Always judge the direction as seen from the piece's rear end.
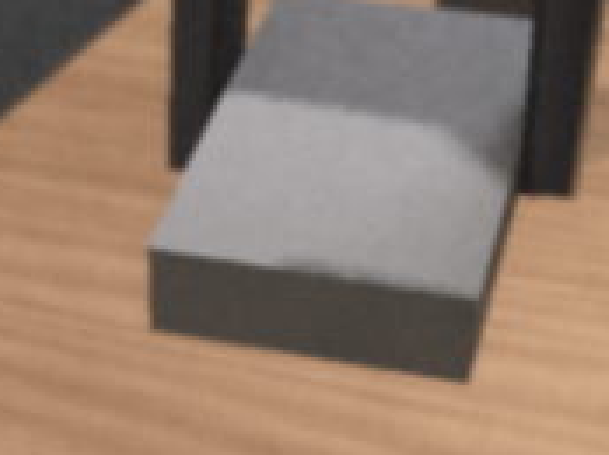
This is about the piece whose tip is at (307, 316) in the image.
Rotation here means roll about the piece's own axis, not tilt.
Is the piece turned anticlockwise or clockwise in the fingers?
Anticlockwise
